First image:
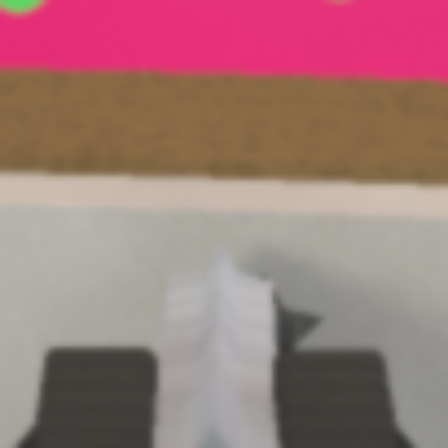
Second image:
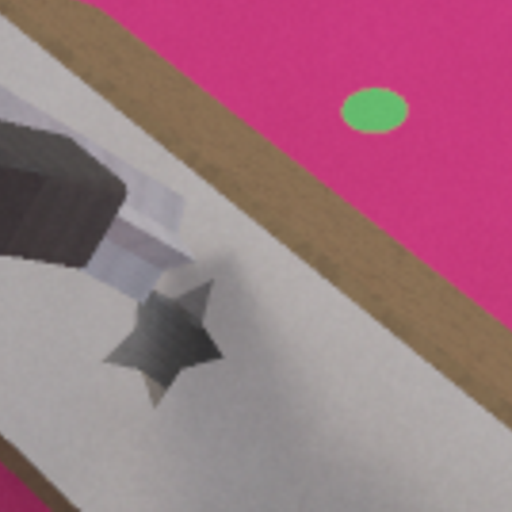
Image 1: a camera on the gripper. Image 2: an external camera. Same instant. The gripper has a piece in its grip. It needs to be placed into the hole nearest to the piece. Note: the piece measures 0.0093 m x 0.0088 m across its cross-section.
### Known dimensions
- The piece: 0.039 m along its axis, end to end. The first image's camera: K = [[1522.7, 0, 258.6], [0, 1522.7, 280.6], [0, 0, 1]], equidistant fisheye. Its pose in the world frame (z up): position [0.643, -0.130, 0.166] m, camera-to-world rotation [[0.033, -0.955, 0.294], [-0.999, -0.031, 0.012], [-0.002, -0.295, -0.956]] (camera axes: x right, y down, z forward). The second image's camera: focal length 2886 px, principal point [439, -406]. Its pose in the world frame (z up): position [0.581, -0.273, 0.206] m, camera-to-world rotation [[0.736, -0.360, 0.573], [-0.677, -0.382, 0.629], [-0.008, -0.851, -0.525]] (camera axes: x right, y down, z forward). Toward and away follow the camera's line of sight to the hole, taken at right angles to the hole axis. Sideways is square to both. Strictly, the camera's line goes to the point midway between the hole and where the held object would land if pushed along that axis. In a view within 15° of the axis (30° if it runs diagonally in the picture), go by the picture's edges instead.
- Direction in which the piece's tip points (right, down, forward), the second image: [0.42, 0.46, 0.78]
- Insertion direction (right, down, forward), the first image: [0.02, -0.24, 0.97]
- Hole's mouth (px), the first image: [261, 334]
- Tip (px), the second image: [150, 246]
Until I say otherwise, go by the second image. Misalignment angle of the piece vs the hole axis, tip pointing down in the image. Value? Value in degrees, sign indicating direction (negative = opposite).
-5.0
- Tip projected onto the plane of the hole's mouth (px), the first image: [223, 283]
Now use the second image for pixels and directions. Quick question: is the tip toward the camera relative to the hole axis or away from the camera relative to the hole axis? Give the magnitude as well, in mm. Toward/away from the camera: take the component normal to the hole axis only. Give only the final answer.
Away, 3.6 mm
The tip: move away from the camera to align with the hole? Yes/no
No
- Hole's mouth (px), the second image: [166, 337]
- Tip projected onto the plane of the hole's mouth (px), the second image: [176, 267]
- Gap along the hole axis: 4.7 mm
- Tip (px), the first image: [220, 296]
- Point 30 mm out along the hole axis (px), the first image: [254, 444]
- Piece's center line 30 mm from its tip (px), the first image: [214, 434]
